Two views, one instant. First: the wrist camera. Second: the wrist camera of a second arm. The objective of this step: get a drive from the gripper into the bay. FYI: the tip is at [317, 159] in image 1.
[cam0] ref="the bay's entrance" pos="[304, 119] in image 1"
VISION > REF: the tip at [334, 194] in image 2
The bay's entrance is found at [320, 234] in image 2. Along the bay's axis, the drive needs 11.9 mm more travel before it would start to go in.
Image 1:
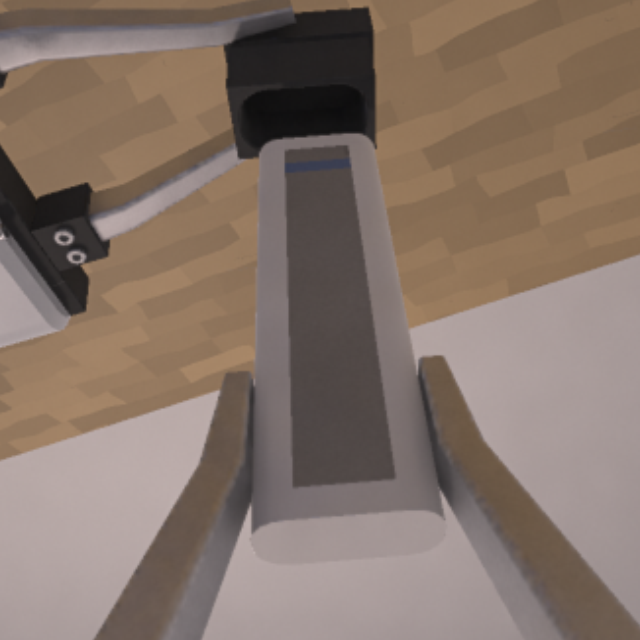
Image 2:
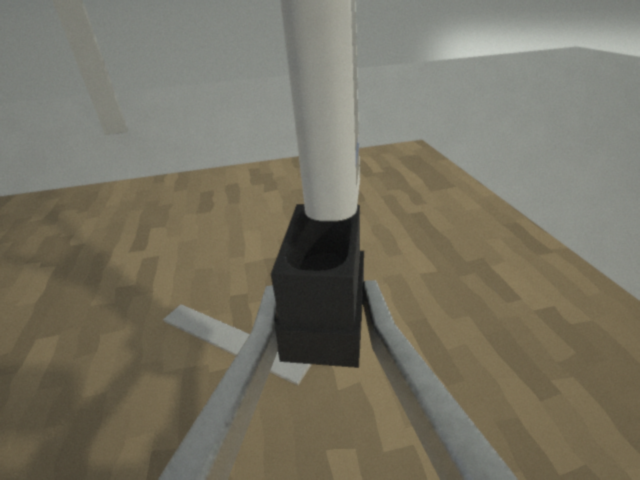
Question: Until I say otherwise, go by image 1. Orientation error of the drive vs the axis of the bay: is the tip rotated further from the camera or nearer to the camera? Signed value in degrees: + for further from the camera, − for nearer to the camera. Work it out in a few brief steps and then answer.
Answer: If it were straight, the drive would be seen about 35° from end-on
It's seen about 33° from end-on
Its tail end leans 35 - 33 = 2° nearer to the camera, so its tip points further from the camera
Answer: 2
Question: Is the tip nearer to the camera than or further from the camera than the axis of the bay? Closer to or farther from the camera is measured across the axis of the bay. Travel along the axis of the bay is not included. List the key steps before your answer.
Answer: Image 1: tip at [317, 159], bay at [304, 119]
Image 2: tip at [334, 194], bay at [320, 234]
Let g be the gap along the axis, d the offset away from image 1's camera, and s the offset to the right in image 1
s ≈ 2.7 mm
In image 1 it looks 9.8 mm out along the axis: 0.52 g + 0.85 d - 0.01 s = 9.8
In image 2 it looks 10.9 mm out along the axis: 0.83 g - 0.11 d + 0.55 s = 10.9
Solving: g = 11.9 mm, d = 4.3 mm
Answer: Further
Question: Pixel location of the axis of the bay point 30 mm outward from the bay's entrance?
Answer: [307, 191]
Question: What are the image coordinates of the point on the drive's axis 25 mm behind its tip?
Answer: [322, 223]
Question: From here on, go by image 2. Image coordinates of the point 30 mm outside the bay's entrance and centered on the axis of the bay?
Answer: [313, 134]
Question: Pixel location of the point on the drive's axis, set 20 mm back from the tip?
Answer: [329, 122]
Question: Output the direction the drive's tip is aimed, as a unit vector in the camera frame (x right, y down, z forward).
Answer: [0.08, 0.82, 0.56]
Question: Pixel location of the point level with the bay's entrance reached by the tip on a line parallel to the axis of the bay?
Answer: [335, 229]
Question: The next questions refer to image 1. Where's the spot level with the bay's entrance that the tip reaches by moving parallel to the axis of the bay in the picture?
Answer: [315, 133]
